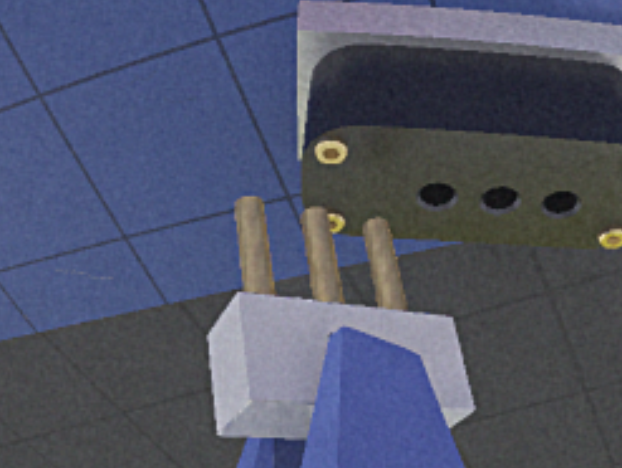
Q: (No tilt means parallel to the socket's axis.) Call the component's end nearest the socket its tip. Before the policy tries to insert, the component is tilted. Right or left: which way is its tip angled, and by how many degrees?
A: Left, 11 degrees
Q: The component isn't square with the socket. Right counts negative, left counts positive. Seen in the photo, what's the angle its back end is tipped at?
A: -11°
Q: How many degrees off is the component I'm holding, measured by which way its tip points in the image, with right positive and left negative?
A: -11°
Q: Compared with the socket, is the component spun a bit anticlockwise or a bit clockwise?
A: clockwise
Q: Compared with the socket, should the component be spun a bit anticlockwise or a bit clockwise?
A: anticlockwise
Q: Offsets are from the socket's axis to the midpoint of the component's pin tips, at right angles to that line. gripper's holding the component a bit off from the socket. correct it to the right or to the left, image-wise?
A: to the right
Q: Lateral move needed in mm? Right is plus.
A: 33 mm
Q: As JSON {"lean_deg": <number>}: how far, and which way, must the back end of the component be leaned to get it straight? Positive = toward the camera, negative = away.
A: {"lean_deg": 6}
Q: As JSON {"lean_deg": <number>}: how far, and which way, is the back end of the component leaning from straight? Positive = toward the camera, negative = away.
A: {"lean_deg": -6}
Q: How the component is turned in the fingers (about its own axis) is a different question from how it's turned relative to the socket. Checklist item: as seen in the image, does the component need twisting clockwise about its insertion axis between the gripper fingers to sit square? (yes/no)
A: Yes
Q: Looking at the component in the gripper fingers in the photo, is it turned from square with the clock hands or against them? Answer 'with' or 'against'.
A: against
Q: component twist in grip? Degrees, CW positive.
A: -6°
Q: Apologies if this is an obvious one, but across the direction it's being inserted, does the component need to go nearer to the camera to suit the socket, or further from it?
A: further
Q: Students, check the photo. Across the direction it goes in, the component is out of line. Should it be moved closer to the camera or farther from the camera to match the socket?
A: Farther
